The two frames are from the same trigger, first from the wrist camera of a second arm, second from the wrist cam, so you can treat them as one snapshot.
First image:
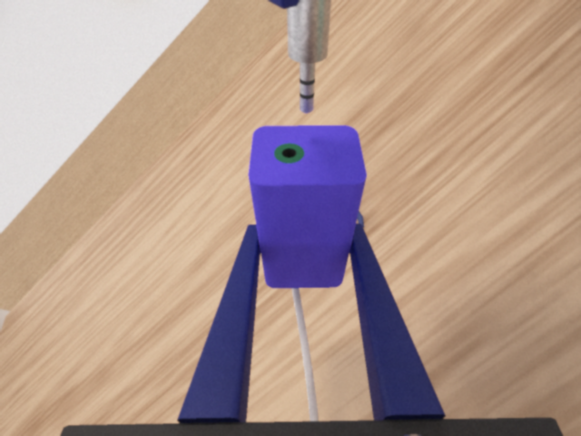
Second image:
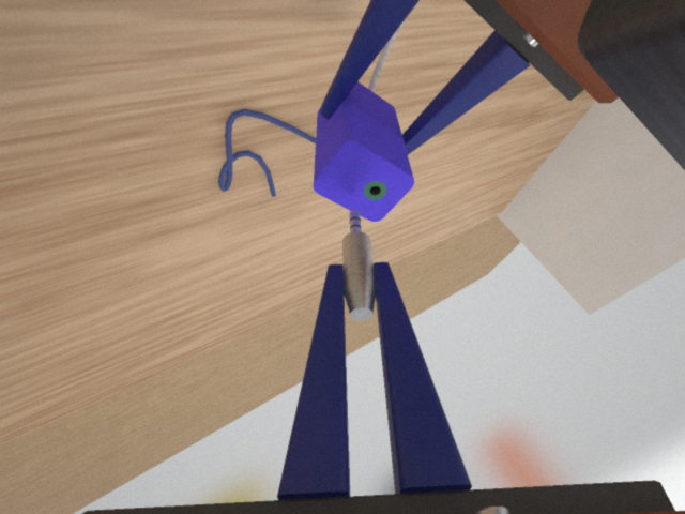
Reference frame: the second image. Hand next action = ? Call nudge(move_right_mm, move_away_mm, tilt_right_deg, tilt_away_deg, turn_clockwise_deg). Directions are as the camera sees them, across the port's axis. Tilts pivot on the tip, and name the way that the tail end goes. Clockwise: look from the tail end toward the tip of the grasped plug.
nudge(7.5, -1.9, 0, 0, 0)

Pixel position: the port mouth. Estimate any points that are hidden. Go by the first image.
[289, 153]

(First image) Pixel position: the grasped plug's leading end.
[306, 110]

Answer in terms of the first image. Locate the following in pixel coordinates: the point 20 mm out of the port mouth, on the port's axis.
[287, 78]

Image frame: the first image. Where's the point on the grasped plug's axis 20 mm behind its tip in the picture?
[308, 23]

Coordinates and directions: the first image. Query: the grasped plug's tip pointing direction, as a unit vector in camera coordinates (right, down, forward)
[-0.01, 0.63, 0.77]

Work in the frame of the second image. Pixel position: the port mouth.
[375, 190]

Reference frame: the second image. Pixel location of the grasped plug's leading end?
[354, 212]

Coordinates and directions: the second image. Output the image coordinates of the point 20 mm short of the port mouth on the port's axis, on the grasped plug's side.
[380, 229]

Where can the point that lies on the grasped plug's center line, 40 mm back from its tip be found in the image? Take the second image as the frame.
[361, 313]

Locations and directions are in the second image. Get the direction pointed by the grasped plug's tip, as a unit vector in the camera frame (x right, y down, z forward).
[-0.04, -0.70, 0.72]

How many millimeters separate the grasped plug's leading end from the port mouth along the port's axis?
8 mm

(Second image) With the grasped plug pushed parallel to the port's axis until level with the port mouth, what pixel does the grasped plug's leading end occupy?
[353, 197]

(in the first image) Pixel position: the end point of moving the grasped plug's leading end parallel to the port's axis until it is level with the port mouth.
[305, 137]

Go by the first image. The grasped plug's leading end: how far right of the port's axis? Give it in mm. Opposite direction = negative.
4
